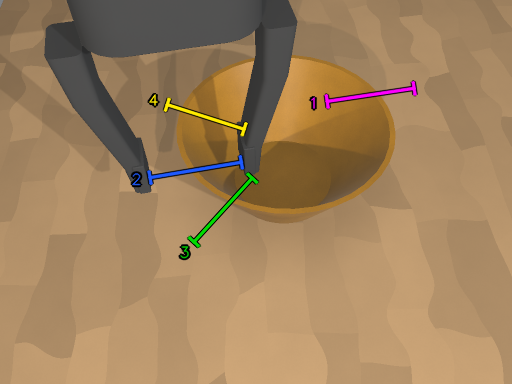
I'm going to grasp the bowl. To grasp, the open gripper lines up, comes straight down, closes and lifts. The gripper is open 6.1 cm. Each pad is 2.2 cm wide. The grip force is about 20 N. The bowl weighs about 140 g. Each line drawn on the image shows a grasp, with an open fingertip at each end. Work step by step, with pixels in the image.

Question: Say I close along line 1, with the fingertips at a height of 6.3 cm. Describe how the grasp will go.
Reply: Open fingertips: (327, 101) and (414, 88)
Way in: clear.
Between the pads: nothing. They close 0.5 cm short of it.
Answer: The fingers miss it, and close on air.
